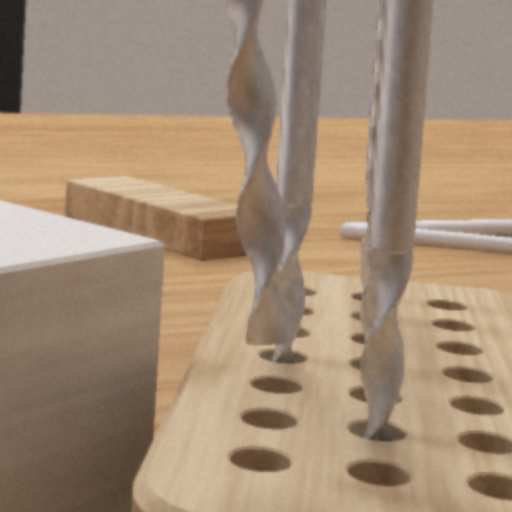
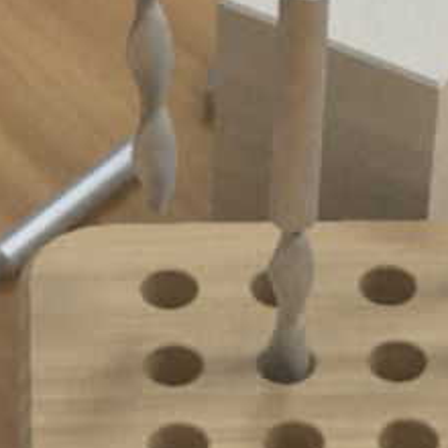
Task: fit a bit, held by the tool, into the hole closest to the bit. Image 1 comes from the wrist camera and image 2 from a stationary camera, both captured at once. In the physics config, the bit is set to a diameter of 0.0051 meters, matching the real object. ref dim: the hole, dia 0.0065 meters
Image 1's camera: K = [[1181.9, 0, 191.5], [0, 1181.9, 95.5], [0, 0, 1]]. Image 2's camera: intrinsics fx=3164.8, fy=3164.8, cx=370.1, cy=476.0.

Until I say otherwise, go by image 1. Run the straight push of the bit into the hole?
Not yet. Swing the bit's top 8° right and 2° to the far side, pivoting on its leading end. Shift the bit 0.0015 m to the far side. Then guide it straight in.
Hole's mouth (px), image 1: [260, 458]
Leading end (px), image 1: [270, 341]
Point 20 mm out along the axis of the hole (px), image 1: [273, 271]
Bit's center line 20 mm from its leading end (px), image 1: [255, 150]
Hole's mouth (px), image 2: [168, 288]
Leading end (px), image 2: [156, 201]
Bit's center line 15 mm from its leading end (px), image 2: [150, 82]
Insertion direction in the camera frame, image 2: [-0.06, 0.70, 0.71]
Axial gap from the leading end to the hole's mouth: 0.0130 m
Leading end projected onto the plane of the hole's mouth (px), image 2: [155, 290]
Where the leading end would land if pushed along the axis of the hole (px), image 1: [262, 464]
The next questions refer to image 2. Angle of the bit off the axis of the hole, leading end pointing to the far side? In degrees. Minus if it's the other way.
-8
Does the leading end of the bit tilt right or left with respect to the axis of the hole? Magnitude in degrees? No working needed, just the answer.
3° right
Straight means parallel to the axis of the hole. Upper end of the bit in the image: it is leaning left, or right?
left
